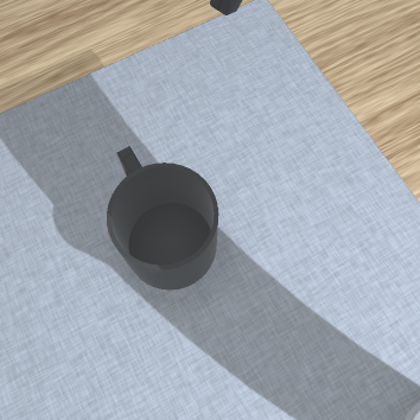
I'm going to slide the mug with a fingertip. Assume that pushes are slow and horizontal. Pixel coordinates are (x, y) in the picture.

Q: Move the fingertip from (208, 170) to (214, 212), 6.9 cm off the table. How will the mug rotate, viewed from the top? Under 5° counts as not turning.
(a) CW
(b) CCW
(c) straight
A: a
